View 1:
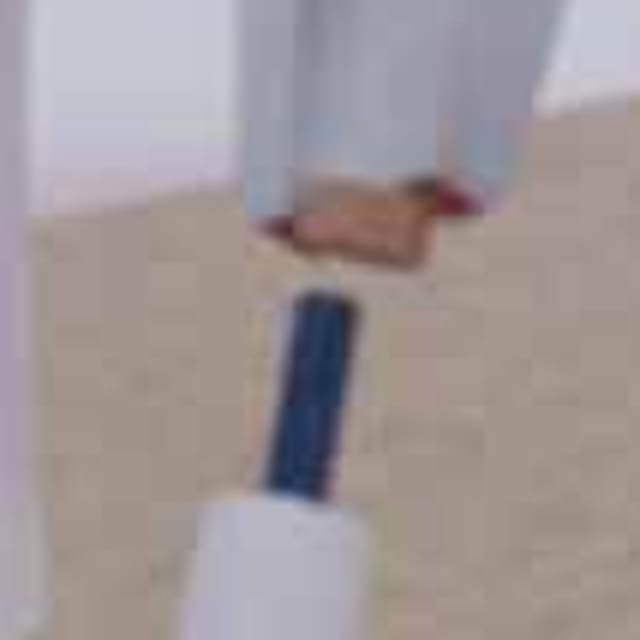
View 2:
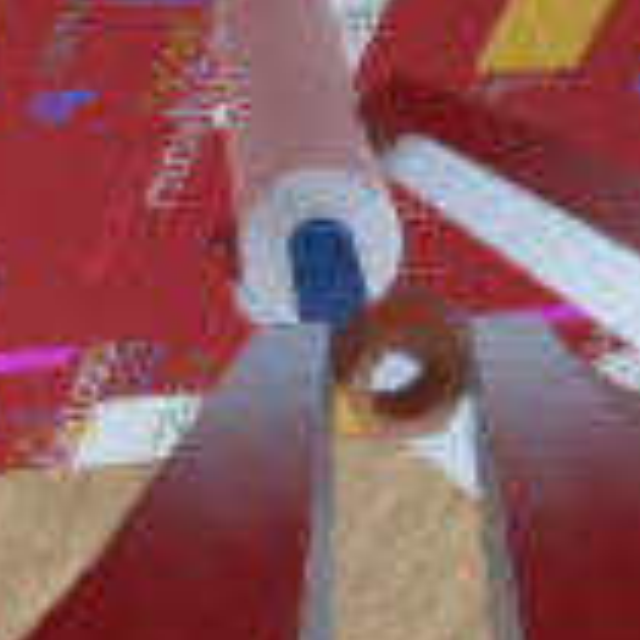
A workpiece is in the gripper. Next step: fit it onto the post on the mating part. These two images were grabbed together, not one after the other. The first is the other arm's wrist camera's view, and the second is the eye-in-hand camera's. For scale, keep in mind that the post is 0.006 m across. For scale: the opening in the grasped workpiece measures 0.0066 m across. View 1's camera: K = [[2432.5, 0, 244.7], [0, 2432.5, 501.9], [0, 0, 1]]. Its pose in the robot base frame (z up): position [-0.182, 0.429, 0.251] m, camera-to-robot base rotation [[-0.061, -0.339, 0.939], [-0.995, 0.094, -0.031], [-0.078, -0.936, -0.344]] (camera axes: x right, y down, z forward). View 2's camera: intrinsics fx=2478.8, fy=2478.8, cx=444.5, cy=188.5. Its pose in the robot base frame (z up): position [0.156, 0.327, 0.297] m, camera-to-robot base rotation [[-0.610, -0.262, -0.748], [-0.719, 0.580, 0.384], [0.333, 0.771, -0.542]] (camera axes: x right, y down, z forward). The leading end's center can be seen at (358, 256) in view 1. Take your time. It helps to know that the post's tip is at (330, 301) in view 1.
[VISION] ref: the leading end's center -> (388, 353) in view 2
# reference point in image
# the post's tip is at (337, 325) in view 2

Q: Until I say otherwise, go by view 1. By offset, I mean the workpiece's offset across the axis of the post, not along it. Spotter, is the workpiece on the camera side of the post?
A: Yes

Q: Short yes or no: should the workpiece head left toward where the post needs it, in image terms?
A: Yes

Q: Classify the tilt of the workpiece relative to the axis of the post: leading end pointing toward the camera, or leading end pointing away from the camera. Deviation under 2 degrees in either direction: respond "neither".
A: Away

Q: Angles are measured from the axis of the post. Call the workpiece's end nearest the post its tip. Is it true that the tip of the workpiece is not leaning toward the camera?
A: Yes

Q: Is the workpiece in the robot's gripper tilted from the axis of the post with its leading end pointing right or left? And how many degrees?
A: Left, 4.2 degrees
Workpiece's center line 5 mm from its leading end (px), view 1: (374, 197)
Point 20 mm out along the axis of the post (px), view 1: (369, 83)
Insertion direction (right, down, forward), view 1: [-0.18, 0.95, -0.27]
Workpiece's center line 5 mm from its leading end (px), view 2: (409, 382)
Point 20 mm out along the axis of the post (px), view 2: (357, 423)
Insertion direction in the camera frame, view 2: [-0.11, -0.30, 0.95]
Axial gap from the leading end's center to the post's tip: 2.9 mm
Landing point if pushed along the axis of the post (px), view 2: (385, 340)
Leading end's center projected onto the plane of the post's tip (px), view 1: (353, 288)

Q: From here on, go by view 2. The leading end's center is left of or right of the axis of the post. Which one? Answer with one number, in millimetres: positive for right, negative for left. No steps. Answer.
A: +3.5

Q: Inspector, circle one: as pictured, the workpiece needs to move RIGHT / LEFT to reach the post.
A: Left
